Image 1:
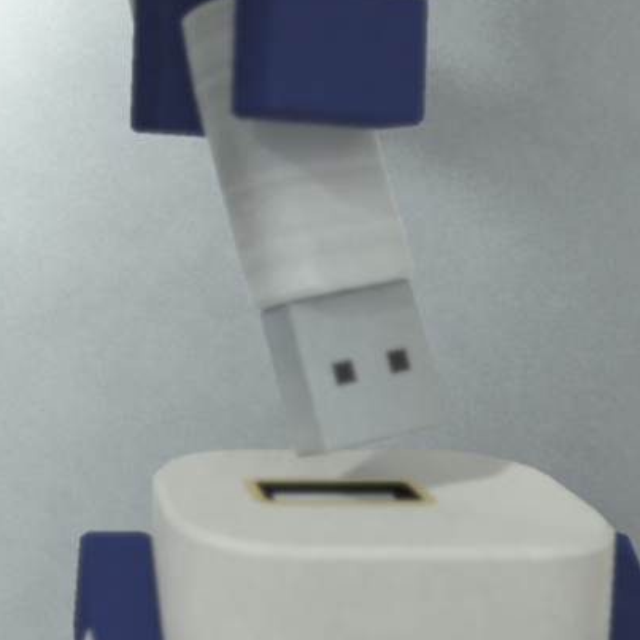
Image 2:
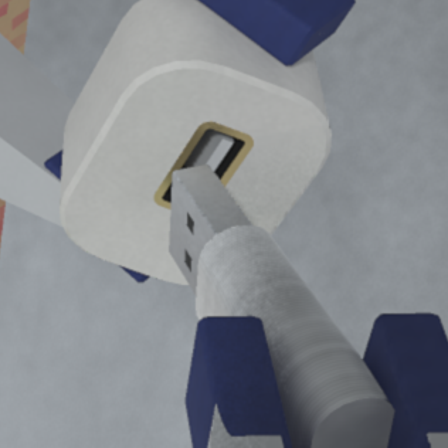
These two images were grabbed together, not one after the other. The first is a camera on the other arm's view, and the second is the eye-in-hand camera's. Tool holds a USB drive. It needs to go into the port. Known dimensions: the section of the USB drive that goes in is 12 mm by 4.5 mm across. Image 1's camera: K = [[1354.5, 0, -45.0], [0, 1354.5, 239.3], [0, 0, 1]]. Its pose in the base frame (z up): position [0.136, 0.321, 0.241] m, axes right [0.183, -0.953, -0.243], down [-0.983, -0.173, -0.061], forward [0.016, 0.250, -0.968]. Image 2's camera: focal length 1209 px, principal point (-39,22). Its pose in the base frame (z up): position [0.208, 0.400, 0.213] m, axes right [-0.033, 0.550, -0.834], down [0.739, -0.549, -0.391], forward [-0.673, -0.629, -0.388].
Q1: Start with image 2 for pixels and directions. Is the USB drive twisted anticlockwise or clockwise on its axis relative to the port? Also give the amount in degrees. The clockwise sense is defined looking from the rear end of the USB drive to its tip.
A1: Anticlockwise, 23°

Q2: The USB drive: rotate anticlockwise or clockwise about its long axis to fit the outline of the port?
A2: Clockwise

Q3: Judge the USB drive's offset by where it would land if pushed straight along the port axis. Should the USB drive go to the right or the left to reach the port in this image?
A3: The right

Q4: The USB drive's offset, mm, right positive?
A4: -2 mm

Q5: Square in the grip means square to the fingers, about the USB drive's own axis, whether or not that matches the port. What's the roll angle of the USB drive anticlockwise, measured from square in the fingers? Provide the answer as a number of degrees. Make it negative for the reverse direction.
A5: 1

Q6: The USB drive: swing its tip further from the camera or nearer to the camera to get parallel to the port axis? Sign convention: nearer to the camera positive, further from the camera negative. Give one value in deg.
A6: 3

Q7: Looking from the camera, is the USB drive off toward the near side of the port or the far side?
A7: Far side

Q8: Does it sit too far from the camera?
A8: Yes.

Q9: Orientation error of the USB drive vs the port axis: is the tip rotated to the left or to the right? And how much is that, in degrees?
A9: Left, 21°
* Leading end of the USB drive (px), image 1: (373,440)
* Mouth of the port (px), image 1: (337,491)
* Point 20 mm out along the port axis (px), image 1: (345,246)
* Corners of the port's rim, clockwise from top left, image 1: (253,481), (405,481), (425,501), (266,501)
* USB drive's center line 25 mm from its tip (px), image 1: (293,142)
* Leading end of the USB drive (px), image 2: (187,208)
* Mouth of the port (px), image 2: (202,170)
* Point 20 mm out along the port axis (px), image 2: (212,297)
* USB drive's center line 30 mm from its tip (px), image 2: (312,395)
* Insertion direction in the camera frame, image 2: [0.11, -0.57, 0.82]
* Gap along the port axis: 4 mm
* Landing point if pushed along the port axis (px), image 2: (186,182)
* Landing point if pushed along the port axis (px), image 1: (371,495)
